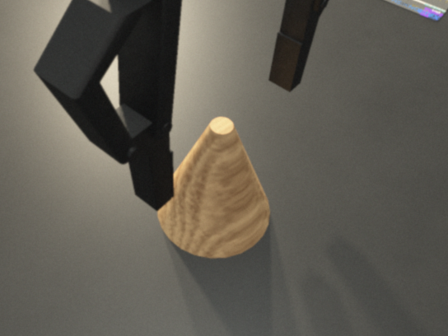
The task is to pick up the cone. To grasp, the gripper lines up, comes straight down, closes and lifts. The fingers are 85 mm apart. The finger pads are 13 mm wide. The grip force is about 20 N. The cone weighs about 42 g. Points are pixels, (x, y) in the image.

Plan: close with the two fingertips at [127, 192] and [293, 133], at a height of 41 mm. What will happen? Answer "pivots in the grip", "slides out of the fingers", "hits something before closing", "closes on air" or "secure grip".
secure grip
